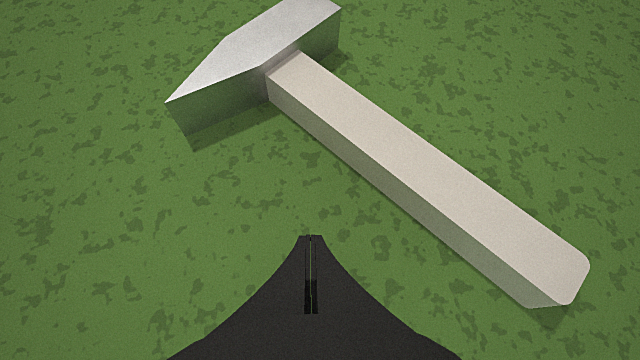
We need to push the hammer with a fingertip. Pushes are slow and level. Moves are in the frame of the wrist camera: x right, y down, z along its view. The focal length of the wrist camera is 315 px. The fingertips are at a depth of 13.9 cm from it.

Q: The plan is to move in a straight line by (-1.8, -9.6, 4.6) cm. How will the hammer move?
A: It slides, and turns counterclockwise by about 15° (seen from above).

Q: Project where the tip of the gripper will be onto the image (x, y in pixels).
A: (281, 68)

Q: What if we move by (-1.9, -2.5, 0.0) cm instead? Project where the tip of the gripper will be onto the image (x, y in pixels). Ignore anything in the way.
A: (266, 194)
